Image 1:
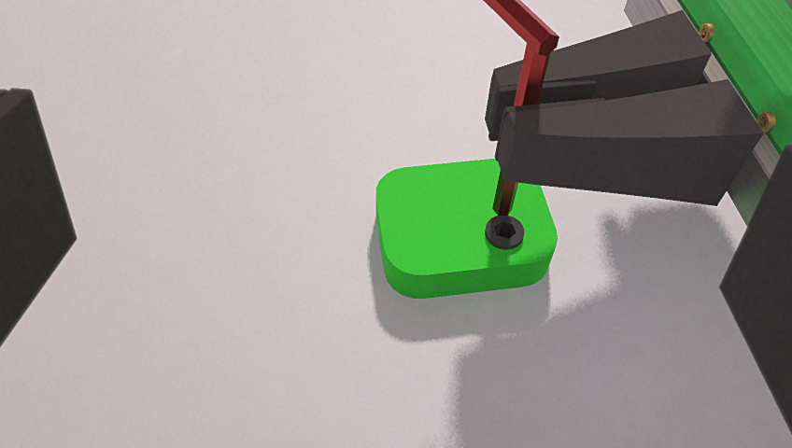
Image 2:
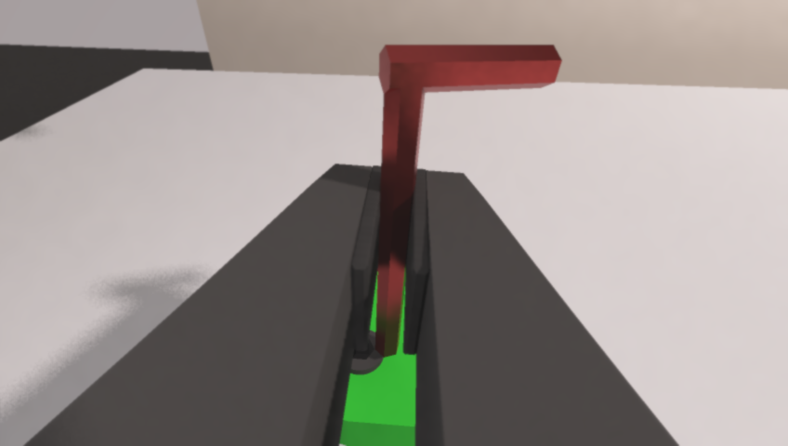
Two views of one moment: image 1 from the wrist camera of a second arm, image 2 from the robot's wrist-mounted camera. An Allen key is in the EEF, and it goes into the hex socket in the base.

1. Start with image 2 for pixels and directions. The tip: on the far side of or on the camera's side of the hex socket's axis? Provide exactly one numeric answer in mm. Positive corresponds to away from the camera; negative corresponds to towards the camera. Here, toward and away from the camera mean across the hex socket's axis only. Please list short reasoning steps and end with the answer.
Image 2: tip at (387, 347), hex socket at (360, 348)
Image 1: tip at (502, 209), hex socket at (505, 230)
Let g be the gap along the axis, d the offset away from image 2's camera, and s the offset to the right in image 2
s ≈ 6.4 mm
In image 2 it looks -0.1 mm out along the axis: 0.54 g + 0.84 d - 0.05 s = -0.1
In image 1 it looks 5.8 mm out along the axis: 0.61 g - 0.38 d + 0.7 s = 5.8
Solving: g = 1.7 mm, d = -0.8 mm
=> -0.8
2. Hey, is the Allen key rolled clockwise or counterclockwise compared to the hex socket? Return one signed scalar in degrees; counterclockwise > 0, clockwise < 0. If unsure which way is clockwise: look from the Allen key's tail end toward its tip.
20
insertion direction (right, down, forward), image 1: [-0.01, 0.60, 0.80]
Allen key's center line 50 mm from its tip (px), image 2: (400, 159)
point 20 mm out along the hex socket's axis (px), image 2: (360, 293)
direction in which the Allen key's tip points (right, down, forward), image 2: [-0.05, 0.80, 0.60]
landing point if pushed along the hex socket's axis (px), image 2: (386, 351)
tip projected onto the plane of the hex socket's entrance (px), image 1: (501, 213)
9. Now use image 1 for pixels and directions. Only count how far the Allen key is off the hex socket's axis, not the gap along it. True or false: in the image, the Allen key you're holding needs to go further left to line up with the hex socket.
False
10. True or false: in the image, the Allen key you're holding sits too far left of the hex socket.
True
